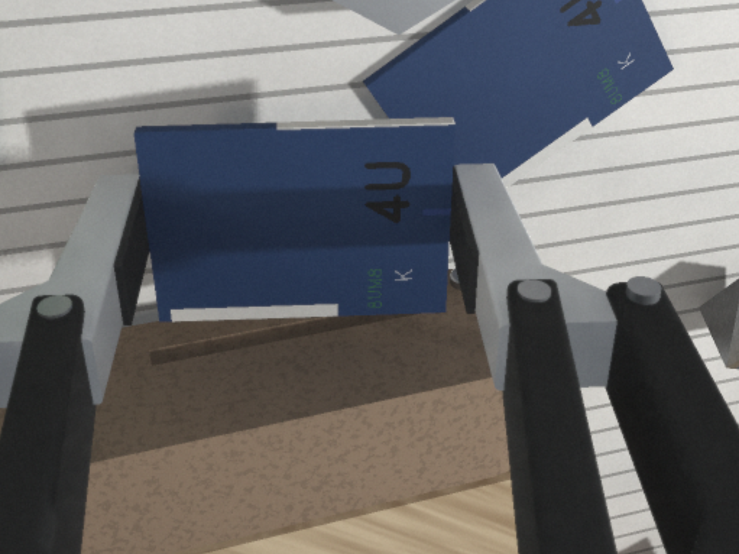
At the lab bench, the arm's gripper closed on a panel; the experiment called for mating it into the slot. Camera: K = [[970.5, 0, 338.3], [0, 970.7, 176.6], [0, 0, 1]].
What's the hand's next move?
Twist the panel 14.0° anticlockwise, as seen from its rear end. Shift the panel 1.4 mm to the left and 1.0 mm away from the viewer. Then slide it straight in.
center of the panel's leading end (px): (303, 313)
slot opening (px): (296, 329)
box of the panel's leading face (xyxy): [159, 304, 445, 322]
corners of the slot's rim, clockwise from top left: (148, 350), (428, 296), (436, 310), (151, 365)
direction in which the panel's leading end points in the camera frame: [0.02, 0.87, 0.50]
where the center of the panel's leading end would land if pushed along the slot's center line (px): (303, 332)
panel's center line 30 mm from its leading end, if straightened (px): (296, 170)
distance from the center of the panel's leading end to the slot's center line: 1.7 mm
